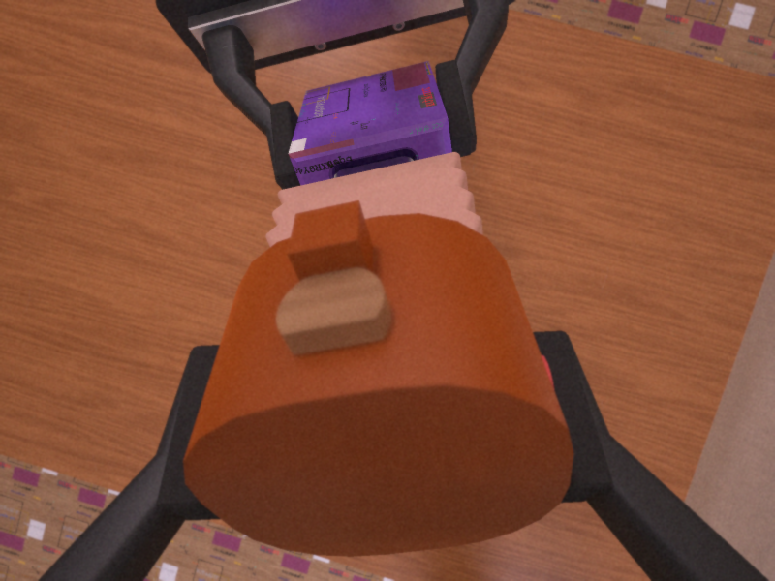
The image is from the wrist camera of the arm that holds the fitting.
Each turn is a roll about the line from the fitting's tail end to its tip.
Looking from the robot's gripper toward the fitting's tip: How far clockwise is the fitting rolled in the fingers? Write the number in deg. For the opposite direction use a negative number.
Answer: -11

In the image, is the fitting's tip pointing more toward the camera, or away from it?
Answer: away
